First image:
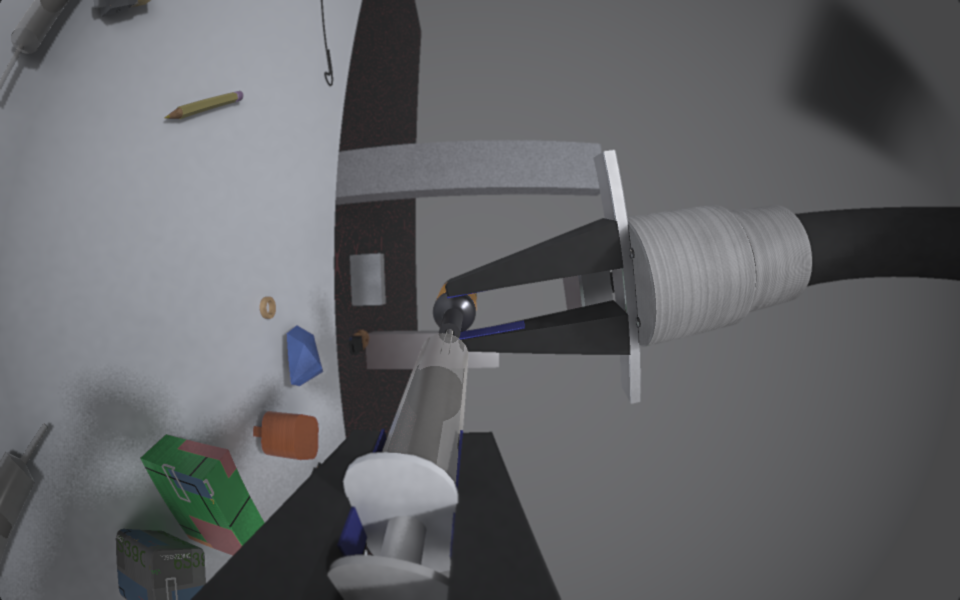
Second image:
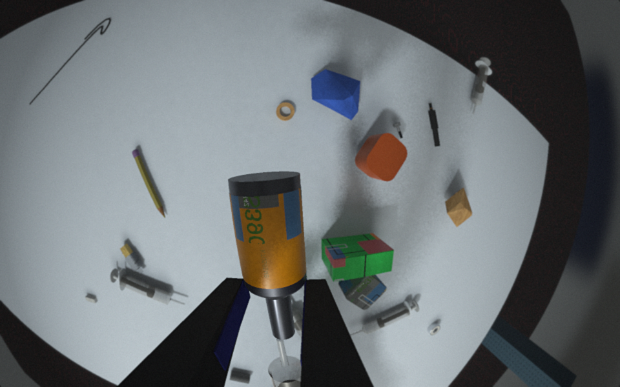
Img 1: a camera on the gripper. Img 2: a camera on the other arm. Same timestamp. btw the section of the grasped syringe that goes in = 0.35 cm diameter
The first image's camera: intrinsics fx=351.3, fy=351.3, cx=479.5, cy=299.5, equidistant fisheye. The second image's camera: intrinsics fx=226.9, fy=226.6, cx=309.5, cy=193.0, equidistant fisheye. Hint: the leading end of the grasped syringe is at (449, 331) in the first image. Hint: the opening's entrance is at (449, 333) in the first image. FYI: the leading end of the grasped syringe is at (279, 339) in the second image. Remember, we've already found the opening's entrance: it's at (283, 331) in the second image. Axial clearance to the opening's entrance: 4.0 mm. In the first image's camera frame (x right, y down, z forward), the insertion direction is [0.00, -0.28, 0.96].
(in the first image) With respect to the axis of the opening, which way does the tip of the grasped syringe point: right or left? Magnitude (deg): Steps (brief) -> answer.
Tip at (449, 331)
50 mm back along its center line: (435, 393)
If it were straight, that would be at (435, 393)
The difference has a component of 0.2 px right
At about 3.42 px/mm, that's 0.2 / 3.42 = 0.1 mm
Its rear end leans asin(0.1 / 50) = 0° that way
Answer: 0°
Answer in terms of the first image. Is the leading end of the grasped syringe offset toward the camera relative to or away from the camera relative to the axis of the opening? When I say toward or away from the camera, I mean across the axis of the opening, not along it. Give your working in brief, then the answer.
The first image: tip at (449, 331), opening at (449, 333)
The second image: tip at (279, 339), opening at (283, 331)
Let g be the gap along the axis, d the offset away from the first image's camera, and s the offset to the right in the first image
s ≈ 0.0 mm
In the first image it looks -0.6 mm out along the axis: 0.38 g + 0.93 d = -0.6
In the second image it looks 3.1 mm out along the axis: 0.7 g - 0.16 d + 0.7 s = 3.1
Solving: g = 3.9 mm, d = -2.2 mm
Answer: Toward
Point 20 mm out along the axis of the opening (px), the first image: (444, 352)
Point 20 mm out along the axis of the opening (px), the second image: (288, 358)
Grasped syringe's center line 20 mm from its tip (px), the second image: (285, 364)
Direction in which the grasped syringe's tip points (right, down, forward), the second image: [-0.05, -0.98, -0.20]
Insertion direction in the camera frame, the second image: [-0.05, -0.98, -0.20]
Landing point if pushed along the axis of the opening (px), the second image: (278, 333)
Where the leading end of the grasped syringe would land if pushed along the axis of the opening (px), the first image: (450, 328)
